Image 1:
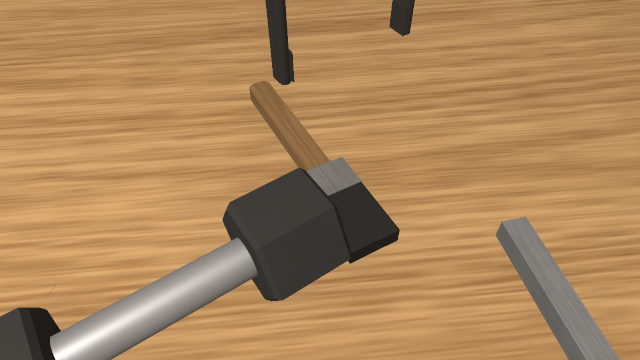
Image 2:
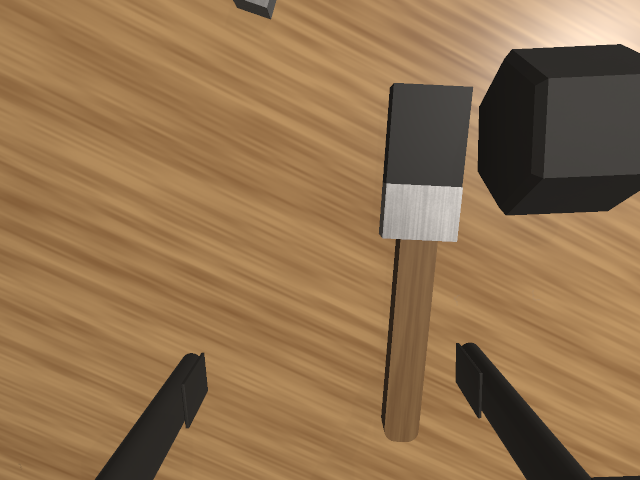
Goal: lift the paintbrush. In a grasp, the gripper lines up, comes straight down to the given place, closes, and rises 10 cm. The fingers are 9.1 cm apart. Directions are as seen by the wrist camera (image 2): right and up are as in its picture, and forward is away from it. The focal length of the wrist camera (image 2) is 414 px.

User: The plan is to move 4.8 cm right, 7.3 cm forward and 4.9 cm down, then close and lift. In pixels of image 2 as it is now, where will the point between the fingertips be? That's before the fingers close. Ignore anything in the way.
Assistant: [416, 415]

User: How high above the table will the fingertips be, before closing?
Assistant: 0.4 cm

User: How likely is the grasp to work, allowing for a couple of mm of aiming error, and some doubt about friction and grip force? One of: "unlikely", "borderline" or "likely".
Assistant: likely
